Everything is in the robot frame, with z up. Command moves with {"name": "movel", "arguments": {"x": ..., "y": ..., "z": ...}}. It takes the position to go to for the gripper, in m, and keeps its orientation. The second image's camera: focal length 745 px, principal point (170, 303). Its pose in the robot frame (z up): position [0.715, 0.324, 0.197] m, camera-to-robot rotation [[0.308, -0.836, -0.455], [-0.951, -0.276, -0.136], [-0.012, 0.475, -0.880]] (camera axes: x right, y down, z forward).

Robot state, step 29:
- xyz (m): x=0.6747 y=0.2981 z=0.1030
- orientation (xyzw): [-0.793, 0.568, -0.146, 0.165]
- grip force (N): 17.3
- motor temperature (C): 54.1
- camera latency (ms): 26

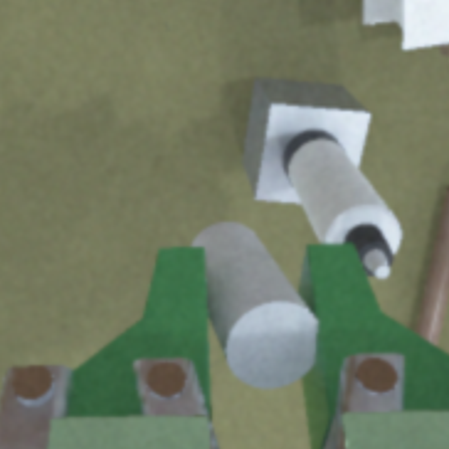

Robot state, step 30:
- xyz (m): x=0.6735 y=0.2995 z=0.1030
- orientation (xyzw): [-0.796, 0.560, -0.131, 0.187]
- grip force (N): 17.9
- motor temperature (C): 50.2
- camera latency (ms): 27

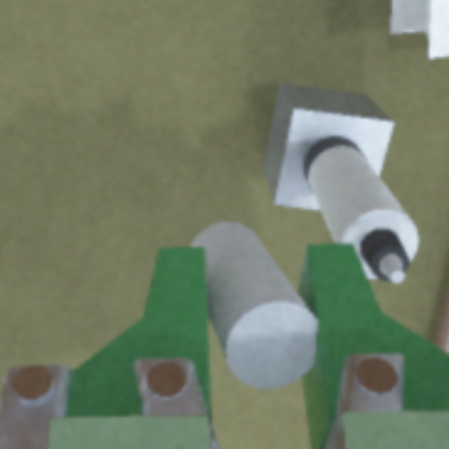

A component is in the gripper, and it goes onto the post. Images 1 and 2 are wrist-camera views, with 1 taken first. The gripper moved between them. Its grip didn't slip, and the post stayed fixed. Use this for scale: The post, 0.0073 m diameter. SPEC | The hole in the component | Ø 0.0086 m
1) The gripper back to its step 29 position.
{"name": "movel", "arguments": {"x": 0.6747, "y": 0.2981, "z": 0.1030}}

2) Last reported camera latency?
27 ms

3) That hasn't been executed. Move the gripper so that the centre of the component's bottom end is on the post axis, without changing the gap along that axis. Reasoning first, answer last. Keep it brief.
Now at x=0.6735 y=0.2995 z=0.1030
Move by x=0.0047 y=-0.0285 z=0.0000
x: 0.6735 + 0.0047 = 0.6782
y: 0.2995 - 0.0285 = 0.2710
z: 0.1030 + 0.0000 = 0.1030
Answer: {"name": "movel", "arguments": {"x": 0.6782, "y": 0.2710, "z": 0.1030}}
